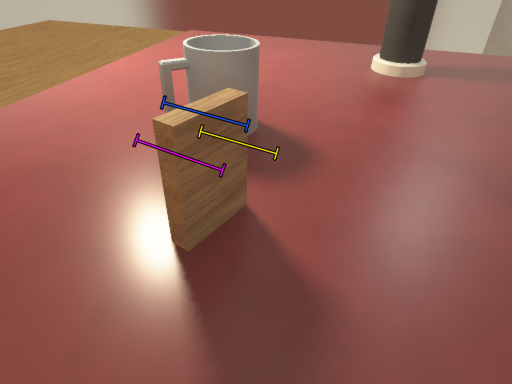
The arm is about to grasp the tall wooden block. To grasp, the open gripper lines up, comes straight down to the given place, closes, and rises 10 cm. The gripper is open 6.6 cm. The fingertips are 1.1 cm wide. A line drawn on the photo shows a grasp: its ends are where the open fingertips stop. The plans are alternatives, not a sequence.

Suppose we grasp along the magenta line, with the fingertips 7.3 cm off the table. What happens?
It's held firmly, and lifts cleanly.

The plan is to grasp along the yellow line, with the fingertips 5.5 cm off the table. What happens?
It's held firmly, and lifts cleanly.
